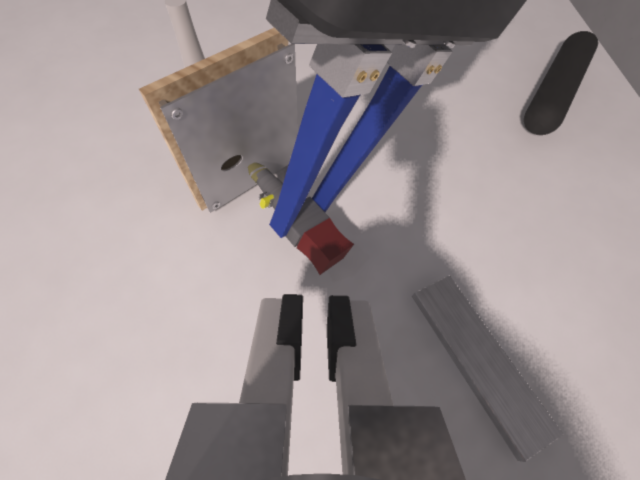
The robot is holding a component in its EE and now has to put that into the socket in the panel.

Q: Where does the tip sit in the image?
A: (252, 165)
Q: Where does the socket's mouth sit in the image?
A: (232, 163)
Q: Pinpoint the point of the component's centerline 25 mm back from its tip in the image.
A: (276, 191)
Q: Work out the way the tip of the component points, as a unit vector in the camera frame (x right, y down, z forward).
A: [-0.65, -0.73, 0.23]
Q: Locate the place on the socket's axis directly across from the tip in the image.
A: (236, 168)
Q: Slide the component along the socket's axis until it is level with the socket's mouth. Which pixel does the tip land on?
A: (248, 160)
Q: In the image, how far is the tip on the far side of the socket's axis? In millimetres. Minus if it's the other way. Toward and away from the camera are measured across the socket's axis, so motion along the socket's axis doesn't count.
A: 9.1
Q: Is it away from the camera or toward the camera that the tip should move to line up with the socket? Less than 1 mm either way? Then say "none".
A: toward
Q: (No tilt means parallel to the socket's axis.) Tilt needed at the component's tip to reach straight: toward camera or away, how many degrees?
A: Away, 6°
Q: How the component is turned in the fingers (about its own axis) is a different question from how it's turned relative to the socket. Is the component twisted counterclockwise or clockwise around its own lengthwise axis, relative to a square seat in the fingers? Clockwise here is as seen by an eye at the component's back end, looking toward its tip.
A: counterclockwise
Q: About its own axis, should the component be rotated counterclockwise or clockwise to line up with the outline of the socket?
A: counterclockwise
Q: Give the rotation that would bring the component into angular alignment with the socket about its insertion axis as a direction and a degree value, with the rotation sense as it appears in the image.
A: anticlockwise 17 deg
